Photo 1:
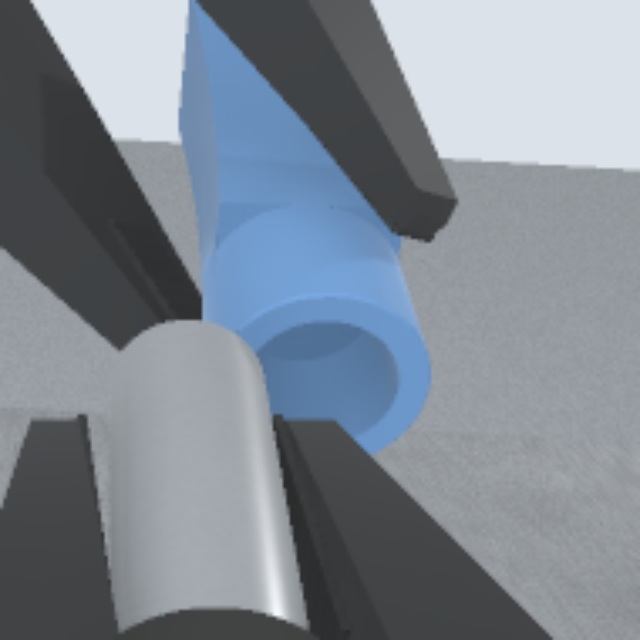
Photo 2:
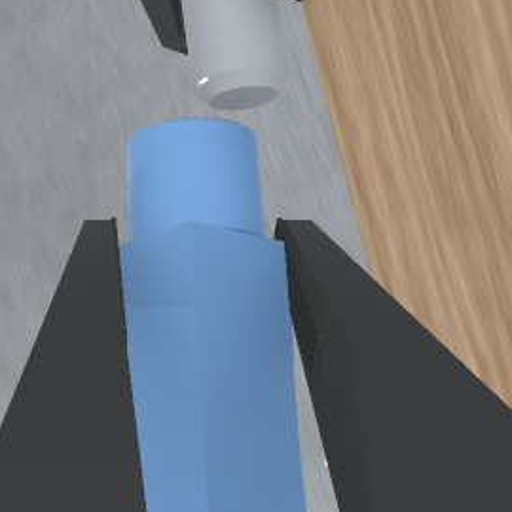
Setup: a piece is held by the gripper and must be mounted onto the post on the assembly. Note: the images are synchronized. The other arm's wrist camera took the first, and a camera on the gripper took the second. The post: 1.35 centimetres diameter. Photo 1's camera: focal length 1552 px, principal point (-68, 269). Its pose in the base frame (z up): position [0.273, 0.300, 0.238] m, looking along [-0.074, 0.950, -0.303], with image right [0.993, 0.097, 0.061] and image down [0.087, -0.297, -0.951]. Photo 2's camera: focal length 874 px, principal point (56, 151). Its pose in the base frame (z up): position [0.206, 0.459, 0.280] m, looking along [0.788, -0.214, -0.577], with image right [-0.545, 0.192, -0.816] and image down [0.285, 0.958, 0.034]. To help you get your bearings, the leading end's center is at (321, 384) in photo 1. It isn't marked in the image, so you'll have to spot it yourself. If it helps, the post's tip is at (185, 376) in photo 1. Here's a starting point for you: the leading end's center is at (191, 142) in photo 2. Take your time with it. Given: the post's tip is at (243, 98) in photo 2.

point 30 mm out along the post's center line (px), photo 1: (174, 239)
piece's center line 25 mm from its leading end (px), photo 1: (291, 244)
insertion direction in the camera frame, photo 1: [-0.10, 0.43, -0.90]
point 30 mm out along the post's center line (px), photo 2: (275, 315)
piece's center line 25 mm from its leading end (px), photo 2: (201, 308)
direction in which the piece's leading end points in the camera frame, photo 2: [0.00, -0.93, 0.36]
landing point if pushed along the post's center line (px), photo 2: (189, 126)
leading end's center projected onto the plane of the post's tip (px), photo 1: (324, 398)

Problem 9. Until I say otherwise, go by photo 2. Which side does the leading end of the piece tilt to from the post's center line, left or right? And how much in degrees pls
3 deg right

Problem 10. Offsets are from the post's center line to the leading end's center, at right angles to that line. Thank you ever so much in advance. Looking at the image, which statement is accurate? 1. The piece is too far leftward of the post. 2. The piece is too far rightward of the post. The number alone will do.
1

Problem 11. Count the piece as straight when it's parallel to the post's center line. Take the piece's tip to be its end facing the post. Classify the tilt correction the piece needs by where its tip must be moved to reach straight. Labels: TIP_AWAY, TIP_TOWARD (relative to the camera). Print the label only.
TIP_TOWARD

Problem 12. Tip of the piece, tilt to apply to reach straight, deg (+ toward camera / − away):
5°

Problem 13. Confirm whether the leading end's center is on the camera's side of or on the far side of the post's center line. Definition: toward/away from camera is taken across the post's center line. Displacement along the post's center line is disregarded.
far side

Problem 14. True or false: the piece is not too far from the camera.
False

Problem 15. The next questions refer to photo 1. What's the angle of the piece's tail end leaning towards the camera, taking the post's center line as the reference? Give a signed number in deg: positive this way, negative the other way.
6

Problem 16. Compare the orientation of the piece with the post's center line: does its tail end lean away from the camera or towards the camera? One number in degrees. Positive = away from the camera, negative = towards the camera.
-6
